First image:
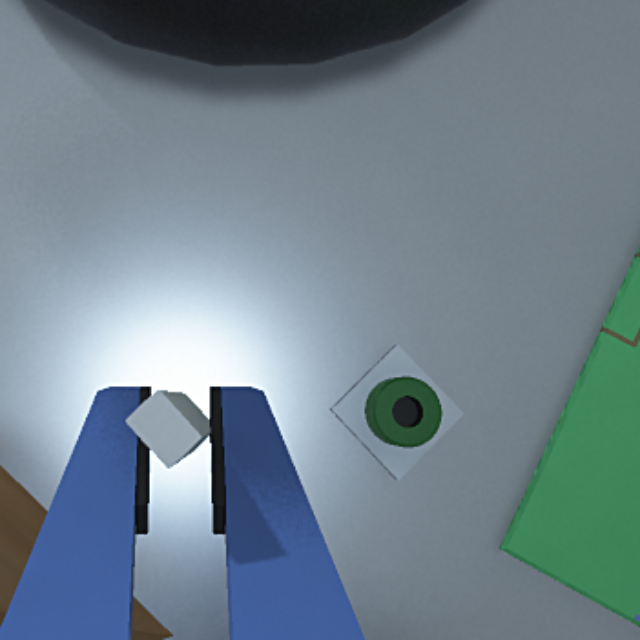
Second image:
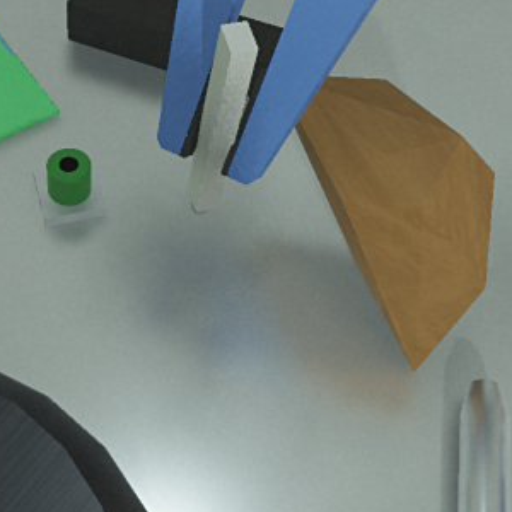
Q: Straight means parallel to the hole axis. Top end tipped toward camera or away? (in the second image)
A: toward
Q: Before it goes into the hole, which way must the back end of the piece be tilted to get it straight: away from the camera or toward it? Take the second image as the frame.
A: The back end must be tilted 2° away from the camera.
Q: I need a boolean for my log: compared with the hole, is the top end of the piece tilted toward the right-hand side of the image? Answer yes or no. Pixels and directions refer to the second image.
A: yes
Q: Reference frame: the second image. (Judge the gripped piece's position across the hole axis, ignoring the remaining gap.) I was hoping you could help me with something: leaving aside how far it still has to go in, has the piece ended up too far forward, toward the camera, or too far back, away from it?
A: forward
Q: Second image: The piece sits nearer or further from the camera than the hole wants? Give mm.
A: Nearer, 13.4 mm.
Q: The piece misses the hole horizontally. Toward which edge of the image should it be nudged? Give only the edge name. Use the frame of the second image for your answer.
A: left
